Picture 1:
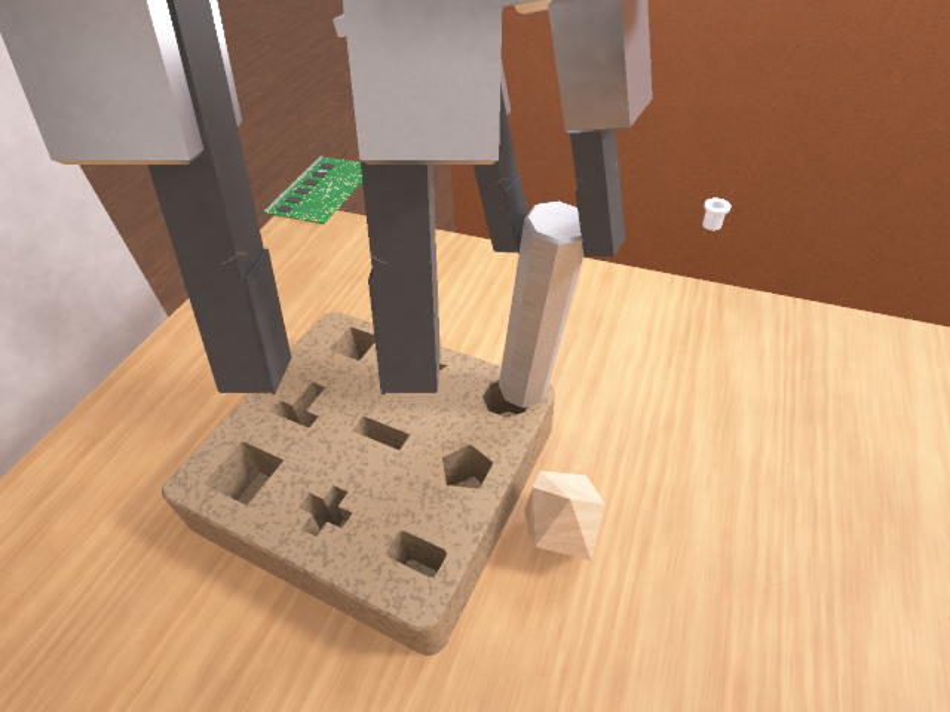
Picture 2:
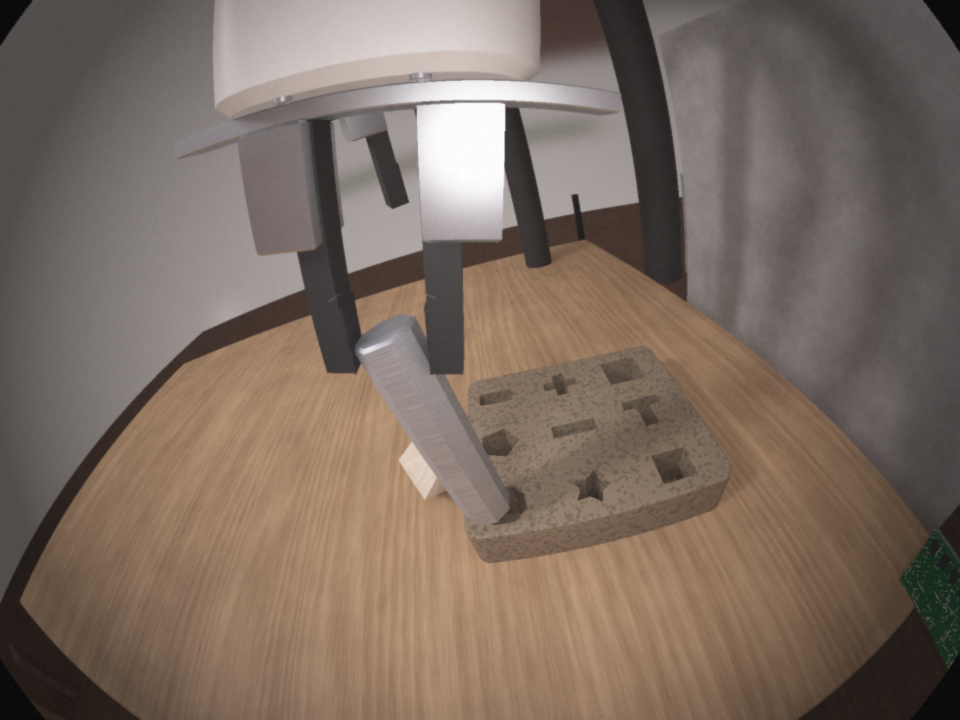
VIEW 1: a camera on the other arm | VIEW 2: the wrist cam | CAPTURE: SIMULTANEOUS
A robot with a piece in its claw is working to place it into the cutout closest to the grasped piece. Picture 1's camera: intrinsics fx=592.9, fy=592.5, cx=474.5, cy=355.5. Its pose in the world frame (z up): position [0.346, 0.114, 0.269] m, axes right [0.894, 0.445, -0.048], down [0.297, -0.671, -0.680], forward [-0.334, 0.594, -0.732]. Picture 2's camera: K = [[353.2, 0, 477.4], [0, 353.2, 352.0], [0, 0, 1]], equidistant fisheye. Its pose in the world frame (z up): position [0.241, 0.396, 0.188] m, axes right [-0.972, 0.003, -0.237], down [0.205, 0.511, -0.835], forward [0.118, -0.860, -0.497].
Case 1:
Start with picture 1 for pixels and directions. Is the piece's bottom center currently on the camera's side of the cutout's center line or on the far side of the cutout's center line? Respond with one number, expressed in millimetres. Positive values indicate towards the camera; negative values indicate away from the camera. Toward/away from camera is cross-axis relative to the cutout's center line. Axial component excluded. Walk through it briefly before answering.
Picture 1: bottom at [522, 388], cutout at [507, 396]
Picture 2: bottom at [488, 506], cutout at [503, 504]
Let g be the gap along the axis, d the offset away from picture 1's camera, and s the offset to the right in picture 1
s ≈ 7.8 mm
In picture 1 it looks 3.9 mm out along the axis: 0.63 g + 0.78 d - 0.02 s = 3.9
In picture 2 it looks 1.0 mm out along the axis: 0.58 g - 0.8 d - 0.16 s = 1.0
Solving: g = 5.2 mm, d = 1.0 mm
Answer: -1.0
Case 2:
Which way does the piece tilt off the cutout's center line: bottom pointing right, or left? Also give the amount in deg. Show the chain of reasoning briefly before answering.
Bottom at [522, 388]
50 mm back along its center line: [536, 322]
If it were straight, that would be at [523, 316]
The difference has a component of 12.7 px right
At about 2.27 px/mm, that's 12.7 / 2.27 = 5.6 mm
Its tail end leans asin(5.6 / 50) = 6° that way, so its bottom points left
Answer: Left, 6 degrees
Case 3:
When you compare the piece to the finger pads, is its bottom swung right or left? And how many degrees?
Left, 21 degrees
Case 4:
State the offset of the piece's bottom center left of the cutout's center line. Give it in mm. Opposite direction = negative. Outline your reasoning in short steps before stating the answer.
Bottom at [522, 388], cutout at [507, 396]
Gap along the axis ≈ 5.2 mm
Pushed straight in, it lands at [522, 395]
Its miss has a component of 15.3 px right
Scale that way ≈ 1.96 px/mm
Offset = 15.3 / 1.96 = 7.8 mm
Answer: -7.8
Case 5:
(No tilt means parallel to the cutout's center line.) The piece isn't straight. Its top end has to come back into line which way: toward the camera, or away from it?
away
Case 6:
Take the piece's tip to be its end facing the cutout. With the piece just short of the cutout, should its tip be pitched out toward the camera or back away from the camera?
Out toward the camera
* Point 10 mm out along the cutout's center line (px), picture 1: [507, 384]
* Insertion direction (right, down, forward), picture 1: [0.05, 0.68, 0.73]
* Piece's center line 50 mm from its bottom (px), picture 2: [448, 443]
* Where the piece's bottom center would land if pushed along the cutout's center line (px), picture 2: [490, 512]
